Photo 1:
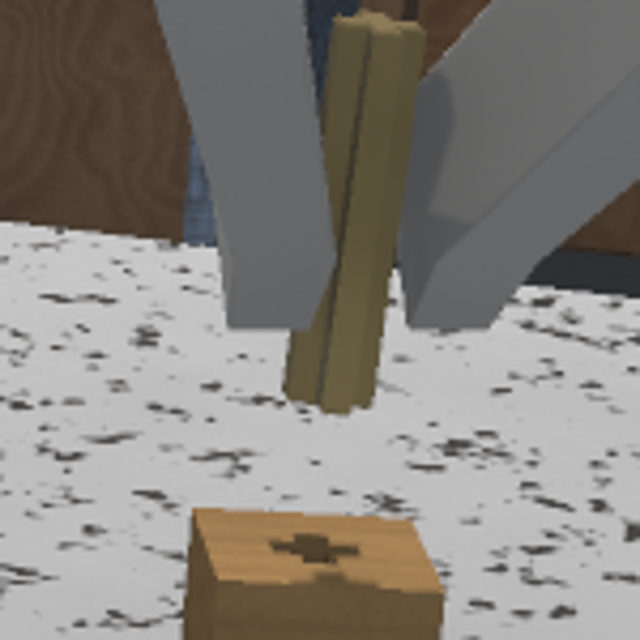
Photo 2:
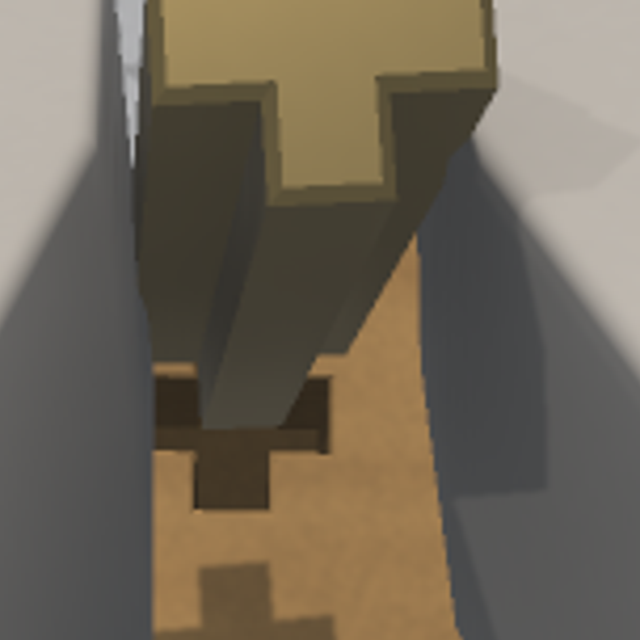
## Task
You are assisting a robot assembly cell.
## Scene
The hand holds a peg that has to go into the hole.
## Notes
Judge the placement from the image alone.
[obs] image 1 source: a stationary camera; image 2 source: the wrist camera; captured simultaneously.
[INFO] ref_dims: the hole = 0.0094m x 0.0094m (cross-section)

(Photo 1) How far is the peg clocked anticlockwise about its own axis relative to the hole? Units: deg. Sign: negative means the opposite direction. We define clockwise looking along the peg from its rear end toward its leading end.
4
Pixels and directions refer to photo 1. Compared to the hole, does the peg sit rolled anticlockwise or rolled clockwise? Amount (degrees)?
Anticlockwise, 4°
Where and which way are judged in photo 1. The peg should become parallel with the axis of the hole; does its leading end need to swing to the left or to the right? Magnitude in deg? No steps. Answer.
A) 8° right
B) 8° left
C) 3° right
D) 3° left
C
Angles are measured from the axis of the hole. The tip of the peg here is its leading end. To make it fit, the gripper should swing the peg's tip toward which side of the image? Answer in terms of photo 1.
Right
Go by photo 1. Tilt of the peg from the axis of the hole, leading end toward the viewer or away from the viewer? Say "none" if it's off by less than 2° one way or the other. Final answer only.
none
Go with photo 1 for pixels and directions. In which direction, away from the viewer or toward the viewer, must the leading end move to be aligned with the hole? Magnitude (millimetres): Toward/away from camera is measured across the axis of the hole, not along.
Toward, 1.3 mm
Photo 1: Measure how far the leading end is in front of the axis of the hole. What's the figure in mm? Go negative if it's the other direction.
-1.3
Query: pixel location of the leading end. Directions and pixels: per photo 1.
(326, 402)
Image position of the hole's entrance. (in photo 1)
(316, 548)
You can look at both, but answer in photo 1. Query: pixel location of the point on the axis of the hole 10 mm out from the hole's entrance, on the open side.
(323, 459)
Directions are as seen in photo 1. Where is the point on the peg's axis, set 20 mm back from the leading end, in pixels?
(352, 222)
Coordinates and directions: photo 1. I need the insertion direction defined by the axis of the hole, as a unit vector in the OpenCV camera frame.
[-0.04, 0.98, 0.21]
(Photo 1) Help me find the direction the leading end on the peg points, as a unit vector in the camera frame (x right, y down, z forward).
[-0.09, 0.97, 0.22]
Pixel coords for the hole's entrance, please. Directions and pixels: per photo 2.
(233, 414)
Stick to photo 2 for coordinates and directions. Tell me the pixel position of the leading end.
(235, 323)
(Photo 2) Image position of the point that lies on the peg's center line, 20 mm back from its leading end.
(266, 217)
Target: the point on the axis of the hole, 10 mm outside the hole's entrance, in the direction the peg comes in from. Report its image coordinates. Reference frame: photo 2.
(234, 378)
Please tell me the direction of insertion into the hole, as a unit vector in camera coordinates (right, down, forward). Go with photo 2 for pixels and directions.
[0.09, 0.14, 0.99]
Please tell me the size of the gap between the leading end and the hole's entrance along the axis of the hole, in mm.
15.9 mm
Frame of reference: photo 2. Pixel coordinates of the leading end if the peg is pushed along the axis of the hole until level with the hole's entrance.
(233, 388)
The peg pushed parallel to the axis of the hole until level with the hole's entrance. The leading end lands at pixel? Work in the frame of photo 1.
(314, 544)
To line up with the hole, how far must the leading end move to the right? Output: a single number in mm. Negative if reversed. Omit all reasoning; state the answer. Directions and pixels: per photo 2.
0.0
